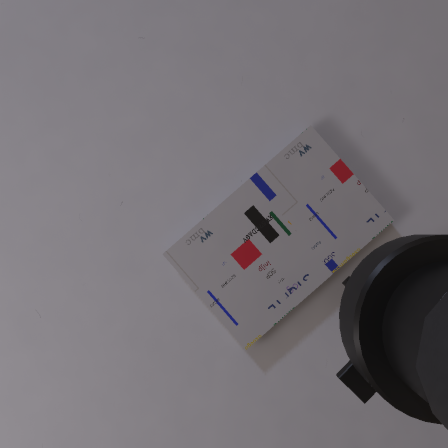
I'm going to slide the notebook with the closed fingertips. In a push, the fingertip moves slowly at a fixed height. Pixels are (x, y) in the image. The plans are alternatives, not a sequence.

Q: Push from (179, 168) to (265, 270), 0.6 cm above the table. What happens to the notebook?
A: It slides, and turns counterclockwise by about 35° (seen from above).

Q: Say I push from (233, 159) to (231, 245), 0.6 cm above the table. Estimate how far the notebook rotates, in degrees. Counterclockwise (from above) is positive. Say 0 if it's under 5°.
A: 25

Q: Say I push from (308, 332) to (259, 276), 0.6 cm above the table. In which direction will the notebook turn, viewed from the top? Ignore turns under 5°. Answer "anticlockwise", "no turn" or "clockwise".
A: clockwise

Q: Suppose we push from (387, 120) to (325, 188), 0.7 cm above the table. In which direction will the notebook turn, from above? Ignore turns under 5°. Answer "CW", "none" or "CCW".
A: none

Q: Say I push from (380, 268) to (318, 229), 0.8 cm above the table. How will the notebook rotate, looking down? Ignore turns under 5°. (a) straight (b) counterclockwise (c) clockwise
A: b

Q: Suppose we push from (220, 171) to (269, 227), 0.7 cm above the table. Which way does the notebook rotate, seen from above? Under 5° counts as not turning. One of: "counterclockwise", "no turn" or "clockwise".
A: no turn

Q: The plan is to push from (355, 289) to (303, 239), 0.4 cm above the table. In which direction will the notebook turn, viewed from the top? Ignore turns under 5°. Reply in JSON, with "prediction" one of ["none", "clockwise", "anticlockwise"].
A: {"prediction": "anticlockwise"}

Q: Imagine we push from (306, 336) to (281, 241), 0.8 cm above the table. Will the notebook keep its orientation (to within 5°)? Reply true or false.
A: true

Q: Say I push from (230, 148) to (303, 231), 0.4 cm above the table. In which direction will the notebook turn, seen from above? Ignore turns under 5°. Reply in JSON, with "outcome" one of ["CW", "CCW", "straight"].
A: {"outcome": "CW"}

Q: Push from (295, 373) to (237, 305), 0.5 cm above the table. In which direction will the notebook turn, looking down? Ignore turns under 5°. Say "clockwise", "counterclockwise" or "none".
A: clockwise

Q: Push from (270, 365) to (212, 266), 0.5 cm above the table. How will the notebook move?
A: It slides, and turns clockwise by about 35° (seen from above).

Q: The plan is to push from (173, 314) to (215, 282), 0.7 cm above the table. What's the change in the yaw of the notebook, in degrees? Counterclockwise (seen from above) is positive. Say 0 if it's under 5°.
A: 0

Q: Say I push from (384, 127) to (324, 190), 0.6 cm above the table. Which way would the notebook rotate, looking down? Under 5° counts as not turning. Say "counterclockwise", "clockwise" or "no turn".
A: no turn
